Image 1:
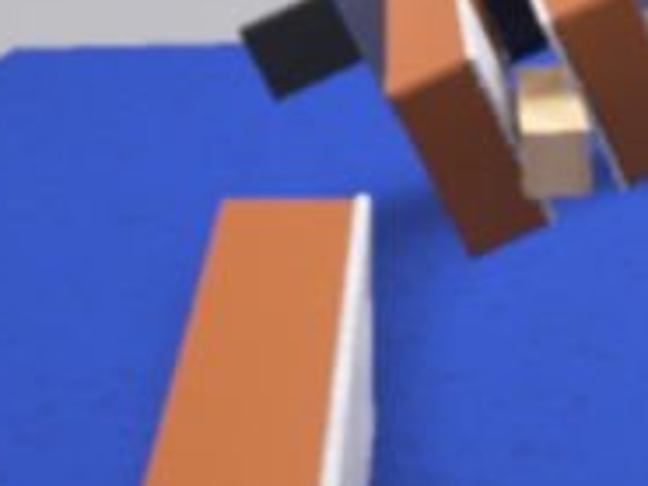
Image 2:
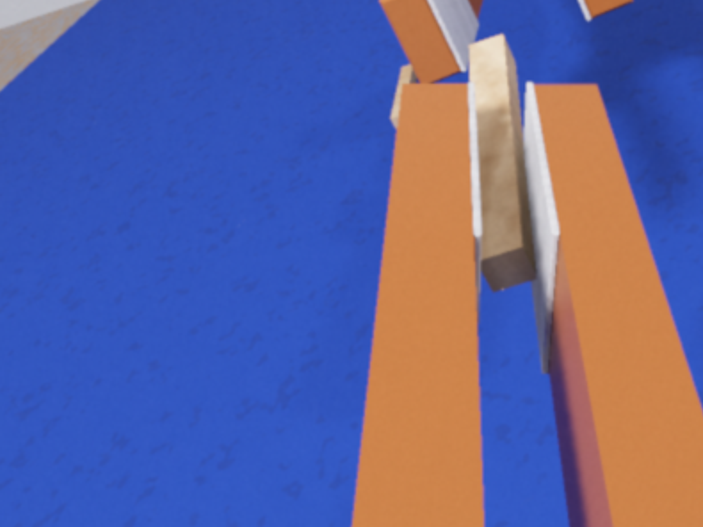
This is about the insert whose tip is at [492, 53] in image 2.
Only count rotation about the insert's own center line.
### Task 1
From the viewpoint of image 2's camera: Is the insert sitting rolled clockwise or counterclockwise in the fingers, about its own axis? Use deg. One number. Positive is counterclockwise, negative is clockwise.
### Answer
23

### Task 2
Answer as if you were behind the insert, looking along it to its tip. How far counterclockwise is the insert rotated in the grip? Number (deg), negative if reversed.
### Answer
23

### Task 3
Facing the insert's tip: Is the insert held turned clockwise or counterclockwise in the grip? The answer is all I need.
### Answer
Clockwise

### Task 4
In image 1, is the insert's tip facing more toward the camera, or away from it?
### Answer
Toward

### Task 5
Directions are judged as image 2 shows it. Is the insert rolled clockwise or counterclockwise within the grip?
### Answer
Counterclockwise
